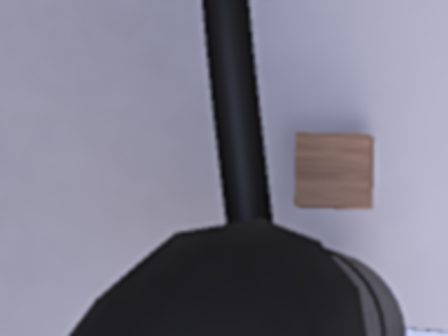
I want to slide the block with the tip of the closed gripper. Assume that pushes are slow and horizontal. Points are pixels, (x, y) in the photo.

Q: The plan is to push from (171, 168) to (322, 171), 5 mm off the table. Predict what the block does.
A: It slides along with almost no turn.
